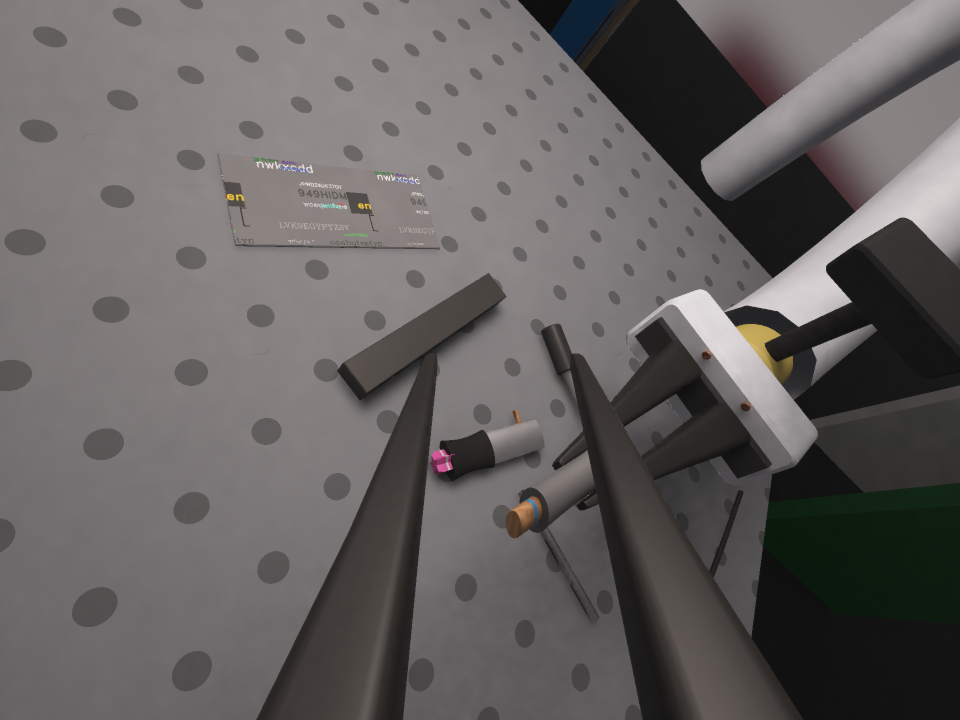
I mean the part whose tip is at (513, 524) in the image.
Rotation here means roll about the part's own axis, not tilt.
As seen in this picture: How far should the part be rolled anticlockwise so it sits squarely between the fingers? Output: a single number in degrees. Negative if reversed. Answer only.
-31
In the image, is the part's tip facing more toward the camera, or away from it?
toward
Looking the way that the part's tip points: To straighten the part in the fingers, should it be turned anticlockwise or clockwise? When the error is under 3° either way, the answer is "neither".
anticlockwise
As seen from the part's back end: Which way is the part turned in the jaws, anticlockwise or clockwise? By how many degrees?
31° clockwise
